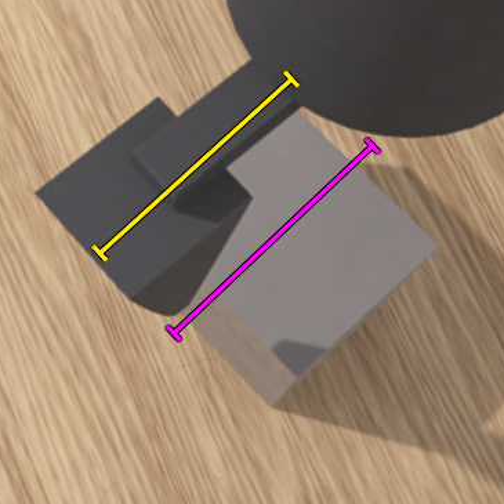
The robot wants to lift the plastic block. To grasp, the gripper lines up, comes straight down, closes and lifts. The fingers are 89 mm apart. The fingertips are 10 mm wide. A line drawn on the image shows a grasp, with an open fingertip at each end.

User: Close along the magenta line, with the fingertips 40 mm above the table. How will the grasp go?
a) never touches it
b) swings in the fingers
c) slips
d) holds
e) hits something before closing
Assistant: d
